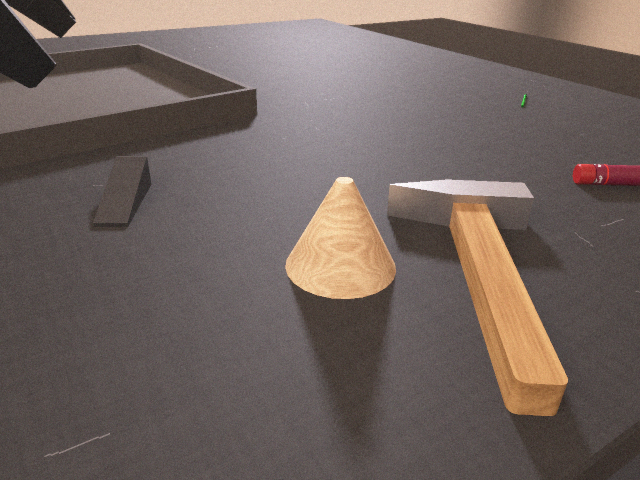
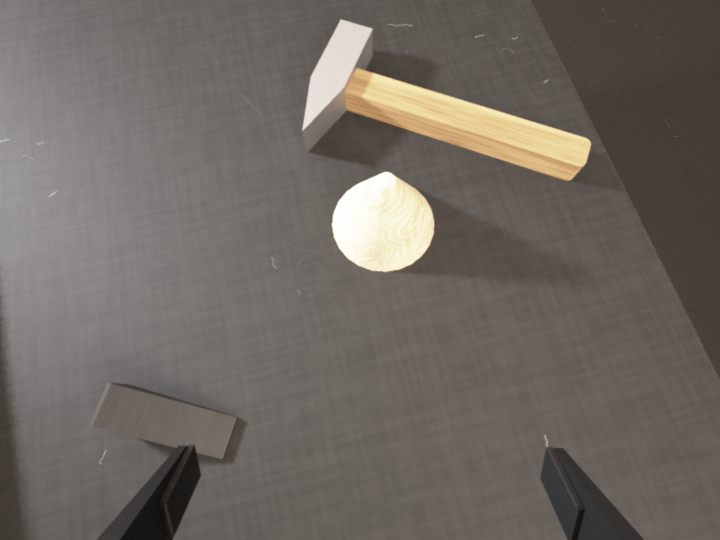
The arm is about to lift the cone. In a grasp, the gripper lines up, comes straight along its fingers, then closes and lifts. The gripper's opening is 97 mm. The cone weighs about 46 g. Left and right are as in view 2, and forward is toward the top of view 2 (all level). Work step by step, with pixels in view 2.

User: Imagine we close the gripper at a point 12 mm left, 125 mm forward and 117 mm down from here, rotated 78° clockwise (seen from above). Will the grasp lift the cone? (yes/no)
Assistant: Open fingertips: (333, 157) and (364, 296)
Their height above the table: 12 mm
Way in: clear.
The fingers overlap it by 6 mm from their tips.
They meet a corner or a slope.
That's too steep for friction to hold.
Answer: no
